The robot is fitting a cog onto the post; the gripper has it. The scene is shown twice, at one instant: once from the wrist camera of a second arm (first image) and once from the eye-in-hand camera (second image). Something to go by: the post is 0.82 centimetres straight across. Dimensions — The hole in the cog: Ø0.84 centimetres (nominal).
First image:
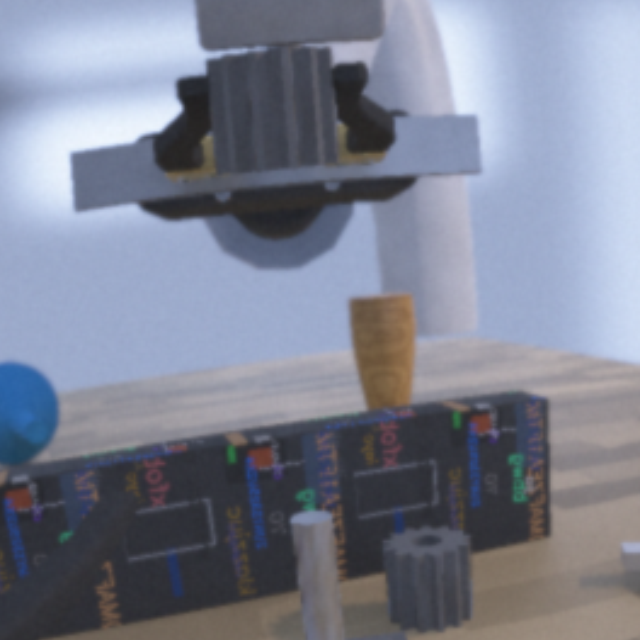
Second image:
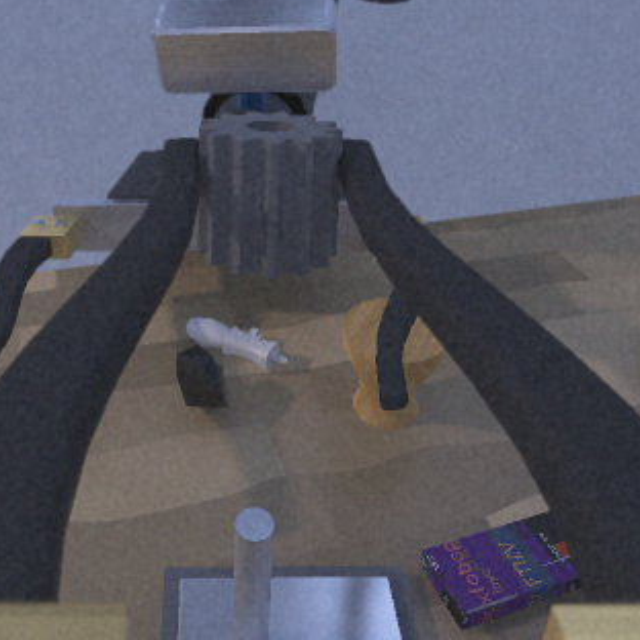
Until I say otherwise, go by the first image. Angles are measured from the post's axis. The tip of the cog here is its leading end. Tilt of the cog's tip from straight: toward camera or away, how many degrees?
Away, 10°
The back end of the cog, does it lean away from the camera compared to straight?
No
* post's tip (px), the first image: (311, 517)
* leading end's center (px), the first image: (277, 166)
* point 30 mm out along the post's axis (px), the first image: (296, 367)
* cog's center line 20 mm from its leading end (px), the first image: (269, 63)
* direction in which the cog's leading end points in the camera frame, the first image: [0.06, 0.89, 0.46]
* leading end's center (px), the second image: (266, 250)
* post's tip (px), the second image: (254, 524)
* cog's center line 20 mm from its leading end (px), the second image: (270, 136)
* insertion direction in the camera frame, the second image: [-0.01, 0.91, 0.41]
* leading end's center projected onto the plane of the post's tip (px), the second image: (255, 530)
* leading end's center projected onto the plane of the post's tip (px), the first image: (310, 515)
